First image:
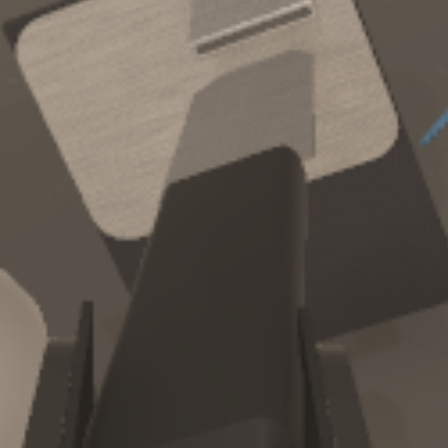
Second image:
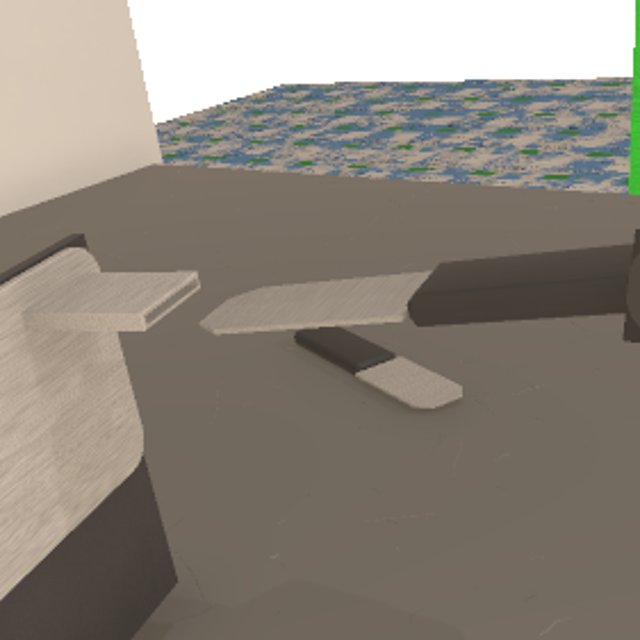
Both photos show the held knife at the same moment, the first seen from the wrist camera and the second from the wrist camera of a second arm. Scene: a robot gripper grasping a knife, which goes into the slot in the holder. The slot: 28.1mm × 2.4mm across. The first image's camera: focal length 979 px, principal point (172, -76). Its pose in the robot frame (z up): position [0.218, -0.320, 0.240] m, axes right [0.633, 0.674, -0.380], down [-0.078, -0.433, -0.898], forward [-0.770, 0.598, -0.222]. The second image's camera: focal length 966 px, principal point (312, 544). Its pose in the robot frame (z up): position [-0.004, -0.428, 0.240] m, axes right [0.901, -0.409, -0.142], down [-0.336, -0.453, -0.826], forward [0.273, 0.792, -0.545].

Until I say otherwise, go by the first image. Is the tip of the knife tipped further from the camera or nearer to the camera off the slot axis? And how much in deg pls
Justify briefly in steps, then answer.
Tip at (255, 63)
50 mm back along its center line: (238, 160)
If it were straight, that would be at (263, 180)
The difference has a component of 20.5 px nearer to the camera
At about 5.3 px/mm, that's 20.5 / 5.3 = 3.9 mm
Its tail end leans asin(3.9 / 50) = 4° that way, so its tip points further from the camera
So: 4° further

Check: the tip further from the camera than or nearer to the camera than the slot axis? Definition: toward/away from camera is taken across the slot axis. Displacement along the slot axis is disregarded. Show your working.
The first image: tip at (255, 63), slot at (253, 30)
The second image: tip at (213, 312), slot at (172, 300)
Let g be the gap along the axis, d the offset away from the first image's camera, and s the offset to the right in the first image
s ≈ 0.0 mm
In the first image it looks 7.2 mm out along the axis: 0.36 g + 0.93 d = 7.2
In the second image it looks 10.4 mm out along the axis: 0.85 g + 0.03 d + 0.52 s = 10.4
Solving: g = 12.1 mm, d = 3.0 mm
So: further

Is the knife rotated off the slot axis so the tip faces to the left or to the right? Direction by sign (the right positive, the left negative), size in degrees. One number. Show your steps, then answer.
Tip at (255, 63)
50 mm back along its center line: (238, 160)
If it were straight, that would be at (263, 180)
The difference has a component of 23.2 px to the left
At about 5.89 px/mm, that's 23.2 / 5.89 = 3.9 mm
Its tail end leans asin(3.9 / 50) = 4° that way, so its tip points to the right
So: 4

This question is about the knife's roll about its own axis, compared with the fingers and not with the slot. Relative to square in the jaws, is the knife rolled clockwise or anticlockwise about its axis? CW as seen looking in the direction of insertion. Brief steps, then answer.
Across its tip, its midline runs from (222, 75) to (288, 51)
Square in the fingers, that would run from (219, 61) to (290, 66)
So it's rolled about 25° anticlockwise
So: anticlockwise
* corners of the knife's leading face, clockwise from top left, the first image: (222, 74), (287, 50), (288, 53), (223, 76)
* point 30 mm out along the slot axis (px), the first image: (256, 85)
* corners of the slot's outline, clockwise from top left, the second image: (144, 316), (196, 277), (198, 285), (146, 325)
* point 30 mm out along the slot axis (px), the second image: (275, 300)
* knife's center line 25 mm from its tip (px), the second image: (298, 305)
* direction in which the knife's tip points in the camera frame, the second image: [-0.88, -0.05, 0.48]
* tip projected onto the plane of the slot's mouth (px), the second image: (173, 311)
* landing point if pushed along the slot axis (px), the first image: (253, 42)

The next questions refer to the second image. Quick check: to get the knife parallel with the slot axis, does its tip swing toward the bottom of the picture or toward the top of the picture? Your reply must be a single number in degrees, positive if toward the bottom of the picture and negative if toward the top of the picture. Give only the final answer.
-4

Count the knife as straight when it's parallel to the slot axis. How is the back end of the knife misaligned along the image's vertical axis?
Tilted up
